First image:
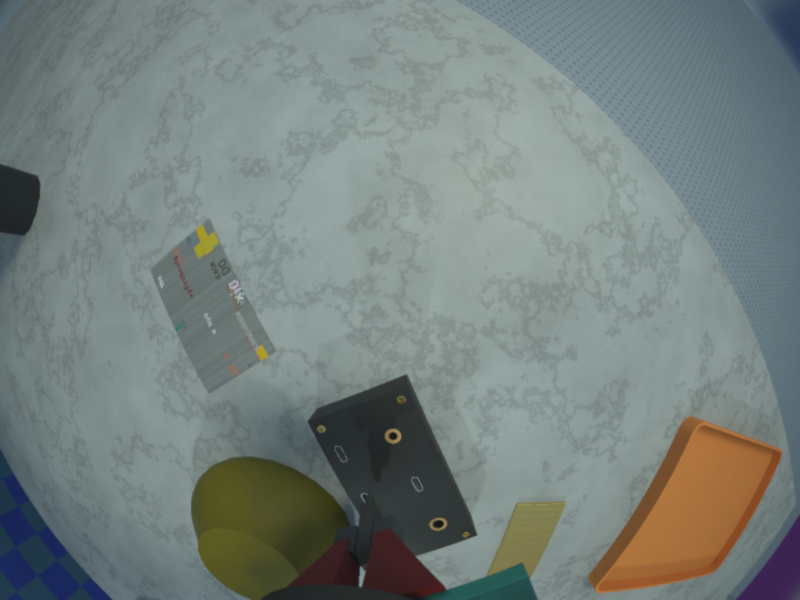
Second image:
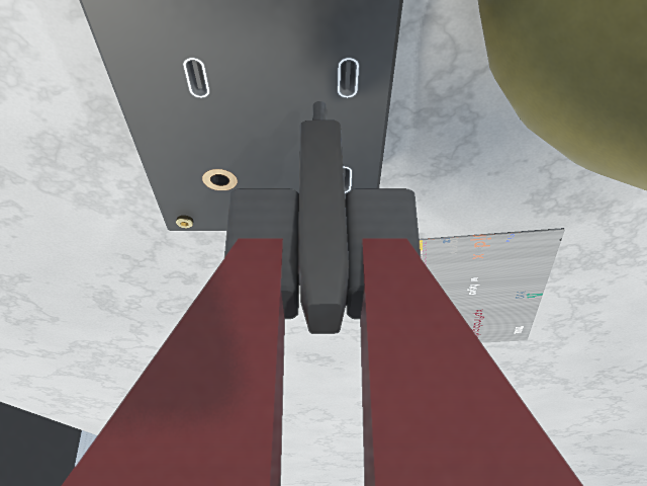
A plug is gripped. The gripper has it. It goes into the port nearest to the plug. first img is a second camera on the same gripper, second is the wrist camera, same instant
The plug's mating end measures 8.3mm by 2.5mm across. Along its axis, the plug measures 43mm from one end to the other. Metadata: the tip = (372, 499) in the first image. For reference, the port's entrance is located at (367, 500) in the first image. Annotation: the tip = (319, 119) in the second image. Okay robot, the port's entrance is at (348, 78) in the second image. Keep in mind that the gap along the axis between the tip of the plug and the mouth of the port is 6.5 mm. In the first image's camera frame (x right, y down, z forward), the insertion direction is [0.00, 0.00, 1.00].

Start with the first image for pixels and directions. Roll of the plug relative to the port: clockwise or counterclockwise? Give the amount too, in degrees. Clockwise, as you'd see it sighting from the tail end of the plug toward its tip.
0°

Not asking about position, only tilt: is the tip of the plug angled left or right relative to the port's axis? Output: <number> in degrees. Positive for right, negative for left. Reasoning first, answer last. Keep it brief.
Tip at (372, 499)
30 mm back along its center line: (369, 545)
If it were straight, that would be at (366, 538)
The difference has a component of 4.7 px right
At about 2.45 px/mm, that's 4.7 / 2.45 = 1.9 mm
Its tail end leans asin(1.9 / 30) = 4° that way, so its tip points left
Answer: -4

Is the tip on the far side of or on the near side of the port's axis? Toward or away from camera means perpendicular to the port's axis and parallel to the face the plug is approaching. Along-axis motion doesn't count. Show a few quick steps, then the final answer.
The first image: tip at (372, 499), port at (367, 500)
The second image: tip at (319, 119), port at (348, 78)
Let g be the gap along the axis, d the offset away from the first image's camera, and s the offset to the right in the first image
s ≈ 2.4 mm
In the first image it looks -0.9 mm out along the axis: 0.59 g + 0.81 d - 0.01 s = -0.9
In the second image it looks 6.9 mm out along the axis: 0.69 g - 0.59 d - 0.42 s = 6.9
Solving: g = 6.5 mm, d = -5.8 mm
Answer: near side

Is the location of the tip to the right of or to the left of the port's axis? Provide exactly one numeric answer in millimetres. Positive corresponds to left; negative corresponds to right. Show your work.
Tip at (372, 499), port at (367, 500)
Gap along the axis ≈ 6.5 mm
Pushed straight in, it lands at (373, 492)
Its miss has a component of 4.8 px right
Scale that way ≈ 1.99 px/mm
Offset = 4.8 / 1.99 = 2.4 mm
Answer: -2.4

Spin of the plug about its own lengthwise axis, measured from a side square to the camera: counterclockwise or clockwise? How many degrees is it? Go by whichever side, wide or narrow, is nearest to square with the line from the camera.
28° counterclockwise

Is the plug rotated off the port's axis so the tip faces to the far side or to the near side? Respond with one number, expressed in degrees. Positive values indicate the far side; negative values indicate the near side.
-8

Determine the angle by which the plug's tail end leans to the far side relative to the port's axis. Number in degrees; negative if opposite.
+8

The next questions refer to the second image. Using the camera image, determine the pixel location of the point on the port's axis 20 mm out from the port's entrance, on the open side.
(350, 165)

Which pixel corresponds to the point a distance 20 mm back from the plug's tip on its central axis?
(321, 198)

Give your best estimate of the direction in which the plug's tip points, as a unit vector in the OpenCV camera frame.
[-0.02, -0.76, 0.64]

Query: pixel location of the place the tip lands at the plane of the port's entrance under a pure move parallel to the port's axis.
(319, 93)

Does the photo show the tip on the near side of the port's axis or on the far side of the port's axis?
far side

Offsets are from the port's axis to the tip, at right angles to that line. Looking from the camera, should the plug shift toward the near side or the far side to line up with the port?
Near side
